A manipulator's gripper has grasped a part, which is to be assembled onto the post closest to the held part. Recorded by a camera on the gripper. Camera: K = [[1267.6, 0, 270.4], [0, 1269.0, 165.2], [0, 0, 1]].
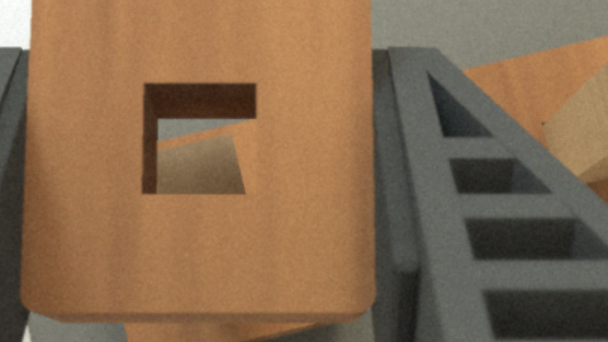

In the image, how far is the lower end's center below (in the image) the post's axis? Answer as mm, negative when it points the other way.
0.1

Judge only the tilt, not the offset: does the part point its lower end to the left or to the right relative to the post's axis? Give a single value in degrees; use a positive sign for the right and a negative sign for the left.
0

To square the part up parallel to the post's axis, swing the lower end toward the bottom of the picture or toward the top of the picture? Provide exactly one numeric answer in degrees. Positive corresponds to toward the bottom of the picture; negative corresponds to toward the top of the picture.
0

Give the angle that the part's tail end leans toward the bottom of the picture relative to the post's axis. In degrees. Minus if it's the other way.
0

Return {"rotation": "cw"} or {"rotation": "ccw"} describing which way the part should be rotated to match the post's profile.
{"rotation": "ccw"}

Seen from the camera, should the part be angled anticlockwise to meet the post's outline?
Yes

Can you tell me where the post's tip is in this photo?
(198, 185)

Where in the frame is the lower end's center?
(207, 168)

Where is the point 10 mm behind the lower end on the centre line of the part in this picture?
(202, 148)

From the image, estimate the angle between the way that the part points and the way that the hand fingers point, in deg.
44 degrees

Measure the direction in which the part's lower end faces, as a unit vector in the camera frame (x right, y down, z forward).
[0.00, 0.18, 0.98]

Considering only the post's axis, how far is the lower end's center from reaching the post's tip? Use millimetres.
Hard to tell when looking along the axis: probably 7 to 22 mm. A look from the side would help.

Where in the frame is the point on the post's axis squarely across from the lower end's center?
(192, 167)

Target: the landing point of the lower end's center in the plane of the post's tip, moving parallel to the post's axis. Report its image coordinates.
(212, 186)
